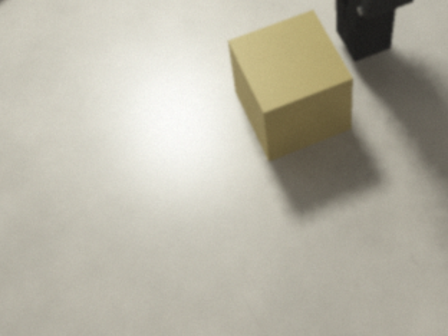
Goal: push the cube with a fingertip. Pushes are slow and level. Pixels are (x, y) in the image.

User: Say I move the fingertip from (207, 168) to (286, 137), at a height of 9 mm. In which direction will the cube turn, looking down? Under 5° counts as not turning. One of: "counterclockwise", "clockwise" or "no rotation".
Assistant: counterclockwise
